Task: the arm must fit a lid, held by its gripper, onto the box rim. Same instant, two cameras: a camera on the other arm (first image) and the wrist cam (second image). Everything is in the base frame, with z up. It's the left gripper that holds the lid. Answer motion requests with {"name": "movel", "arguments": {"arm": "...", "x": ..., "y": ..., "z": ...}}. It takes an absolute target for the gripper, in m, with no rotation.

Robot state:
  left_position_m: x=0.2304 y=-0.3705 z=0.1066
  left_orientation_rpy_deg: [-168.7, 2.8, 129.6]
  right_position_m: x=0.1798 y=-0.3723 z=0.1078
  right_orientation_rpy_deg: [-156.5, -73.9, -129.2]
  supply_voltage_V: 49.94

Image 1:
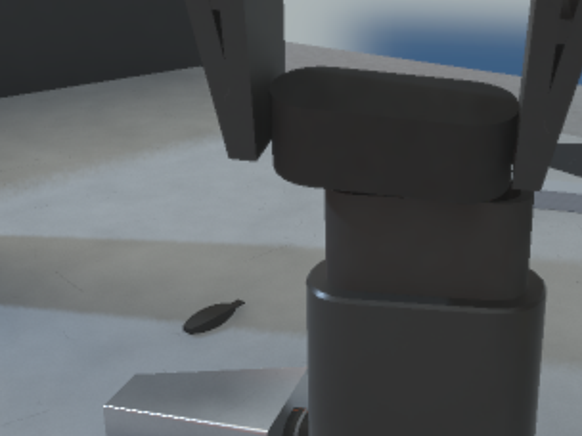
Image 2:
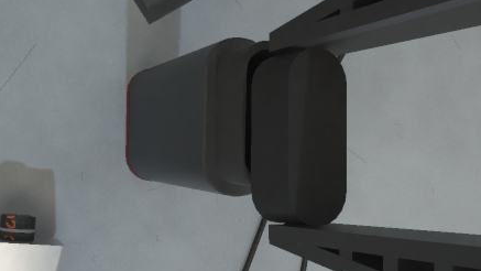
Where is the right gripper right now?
x=0.1798 y=-0.3723 z=0.1078
